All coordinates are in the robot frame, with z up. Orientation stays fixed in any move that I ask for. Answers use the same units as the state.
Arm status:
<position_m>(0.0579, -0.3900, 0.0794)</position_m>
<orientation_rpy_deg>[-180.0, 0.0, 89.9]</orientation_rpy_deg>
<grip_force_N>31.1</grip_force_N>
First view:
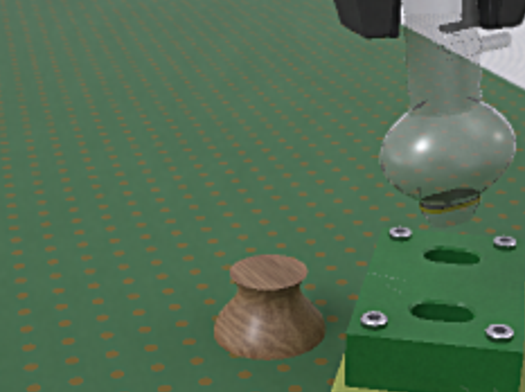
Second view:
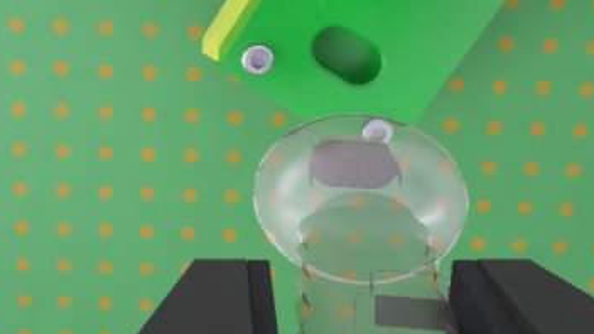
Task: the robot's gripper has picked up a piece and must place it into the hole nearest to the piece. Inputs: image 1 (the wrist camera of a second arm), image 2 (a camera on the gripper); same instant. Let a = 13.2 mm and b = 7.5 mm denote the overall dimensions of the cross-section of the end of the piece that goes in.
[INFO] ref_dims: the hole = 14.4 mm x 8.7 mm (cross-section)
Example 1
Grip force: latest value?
31.1 N
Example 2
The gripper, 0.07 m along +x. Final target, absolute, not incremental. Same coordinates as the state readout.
(0.1279, -0.3900, 0.0794)
